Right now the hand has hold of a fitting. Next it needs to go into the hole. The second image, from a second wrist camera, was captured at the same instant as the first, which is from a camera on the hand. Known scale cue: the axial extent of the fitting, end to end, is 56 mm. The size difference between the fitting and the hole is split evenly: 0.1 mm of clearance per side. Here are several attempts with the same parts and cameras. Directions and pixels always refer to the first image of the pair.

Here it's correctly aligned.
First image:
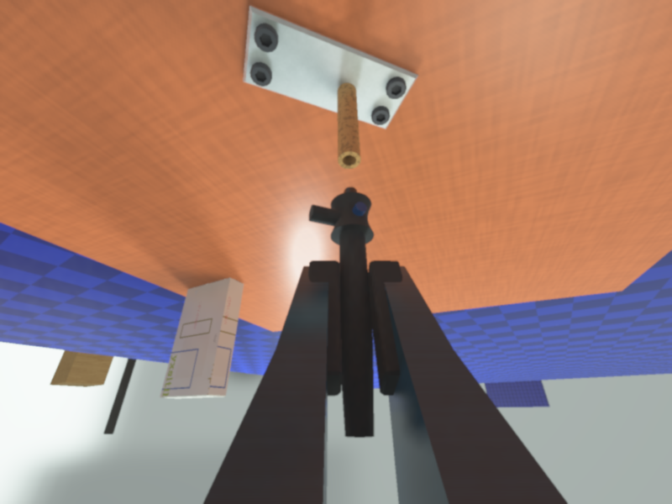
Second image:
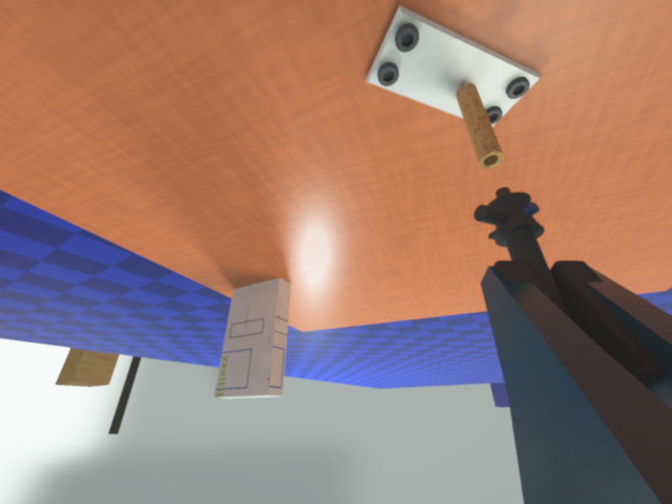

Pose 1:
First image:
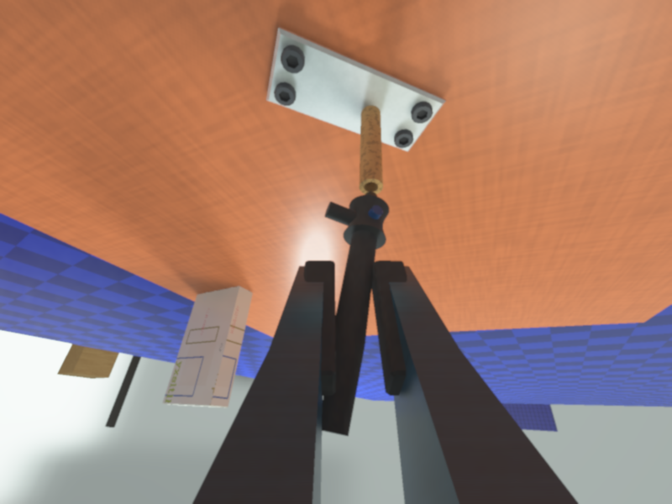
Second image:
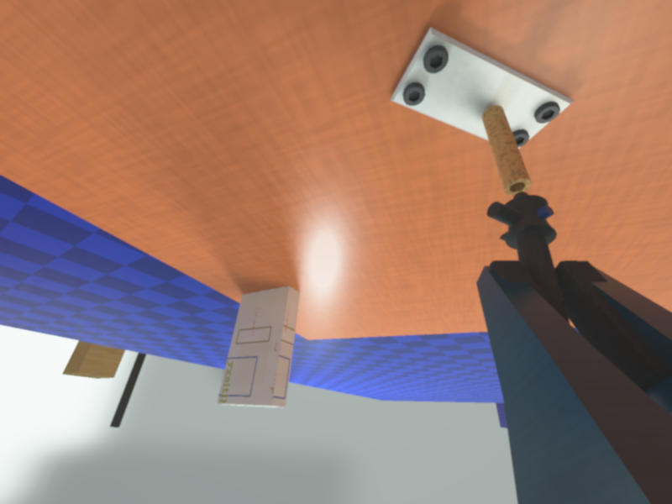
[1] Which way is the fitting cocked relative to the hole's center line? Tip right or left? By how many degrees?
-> 7° right
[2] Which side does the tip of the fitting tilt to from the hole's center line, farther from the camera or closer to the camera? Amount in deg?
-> 3° farther
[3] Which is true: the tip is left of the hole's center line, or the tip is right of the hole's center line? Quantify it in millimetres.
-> 0.0 mm
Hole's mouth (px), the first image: x=371, y=187
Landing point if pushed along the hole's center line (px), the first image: x=371, y=187
